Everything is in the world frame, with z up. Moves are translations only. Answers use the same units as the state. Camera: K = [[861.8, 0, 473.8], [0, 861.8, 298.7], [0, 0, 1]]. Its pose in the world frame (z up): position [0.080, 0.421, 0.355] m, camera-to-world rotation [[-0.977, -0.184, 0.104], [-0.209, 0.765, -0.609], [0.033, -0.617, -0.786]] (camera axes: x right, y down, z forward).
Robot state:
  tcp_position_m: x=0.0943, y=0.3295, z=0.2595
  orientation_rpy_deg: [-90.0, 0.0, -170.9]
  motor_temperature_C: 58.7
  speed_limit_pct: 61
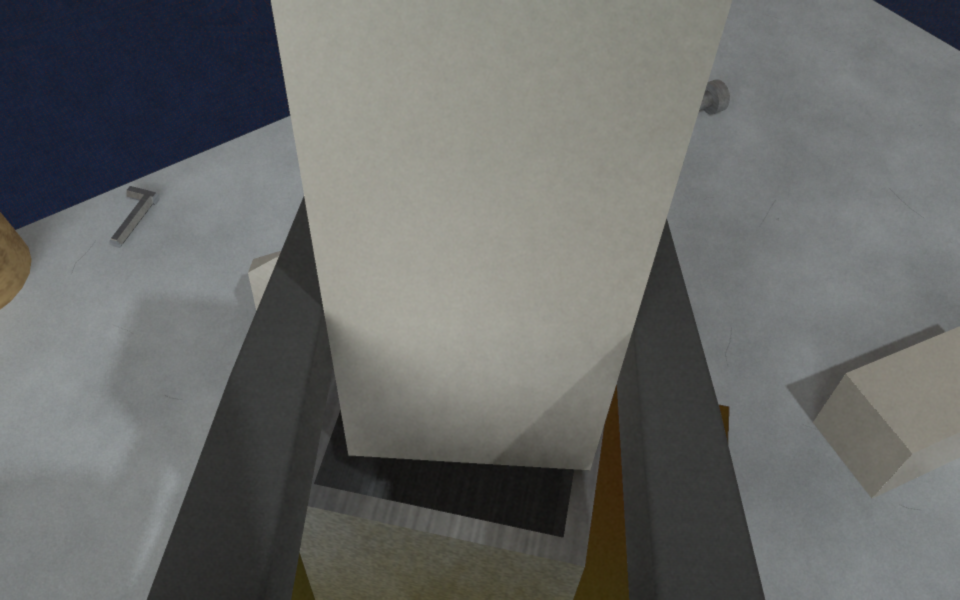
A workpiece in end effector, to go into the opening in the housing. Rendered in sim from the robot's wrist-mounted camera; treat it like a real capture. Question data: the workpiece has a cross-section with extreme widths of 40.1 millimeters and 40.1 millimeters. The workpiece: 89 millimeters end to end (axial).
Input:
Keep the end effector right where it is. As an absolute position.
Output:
x=0.0943, y=0.3295, z=0.2595

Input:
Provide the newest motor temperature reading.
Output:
58.7 C

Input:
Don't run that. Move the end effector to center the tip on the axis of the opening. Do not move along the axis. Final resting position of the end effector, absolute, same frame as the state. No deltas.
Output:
x=0.0944, y=0.3381, z=0.2595
